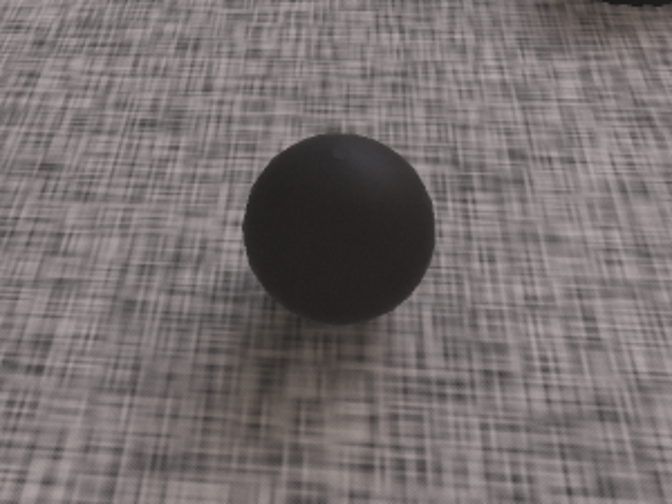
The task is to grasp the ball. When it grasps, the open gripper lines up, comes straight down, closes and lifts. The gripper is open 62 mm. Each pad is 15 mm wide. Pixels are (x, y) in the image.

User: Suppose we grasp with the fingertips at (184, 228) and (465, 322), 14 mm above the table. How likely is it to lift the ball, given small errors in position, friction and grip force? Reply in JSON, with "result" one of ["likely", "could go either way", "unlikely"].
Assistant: {"result": "likely"}
